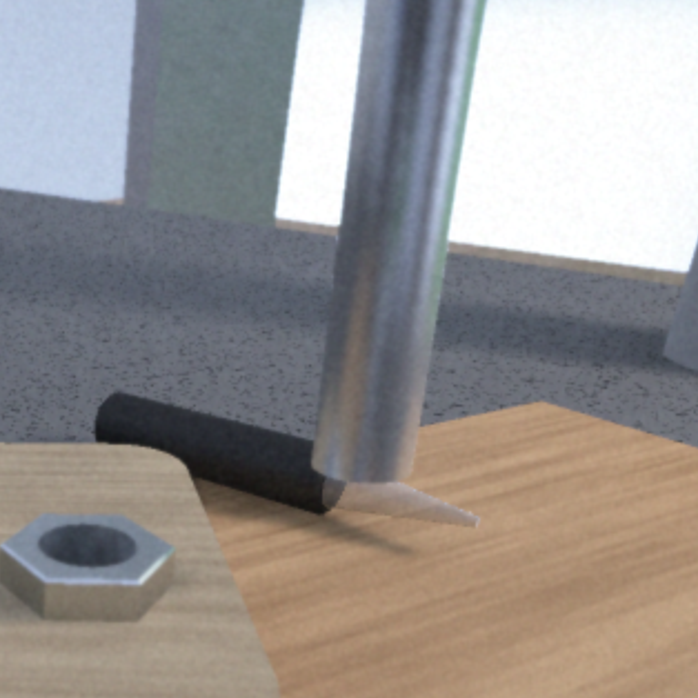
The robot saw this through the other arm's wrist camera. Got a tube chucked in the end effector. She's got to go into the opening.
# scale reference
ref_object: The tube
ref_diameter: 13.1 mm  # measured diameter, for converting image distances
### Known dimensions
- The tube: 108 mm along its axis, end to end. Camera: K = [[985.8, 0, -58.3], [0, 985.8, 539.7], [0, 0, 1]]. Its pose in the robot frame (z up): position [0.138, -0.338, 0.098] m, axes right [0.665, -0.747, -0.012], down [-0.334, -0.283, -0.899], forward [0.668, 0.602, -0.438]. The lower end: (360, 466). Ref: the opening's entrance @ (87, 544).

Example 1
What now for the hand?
Tilt the tube's top 2° to the right, pivoting on its lower end. Move the tube 0.0357 m to the left and 0.0132 m toward the viewer. Then push it straight in.
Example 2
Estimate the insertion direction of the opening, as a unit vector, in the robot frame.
[0.00, 0.00, -1.00]
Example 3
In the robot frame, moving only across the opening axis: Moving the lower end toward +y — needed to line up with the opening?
yes
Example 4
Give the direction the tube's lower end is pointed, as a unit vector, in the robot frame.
[0.01, -0.04, -1.00]
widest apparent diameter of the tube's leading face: 100 px
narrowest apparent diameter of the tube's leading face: 32 px
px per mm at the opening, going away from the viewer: 3.2
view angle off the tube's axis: 70°
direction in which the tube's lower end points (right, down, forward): [0.05, 0.91, 0.42]
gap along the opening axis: 0.0107 m
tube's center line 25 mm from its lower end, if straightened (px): (394, 285)
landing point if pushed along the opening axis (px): (347, 535)
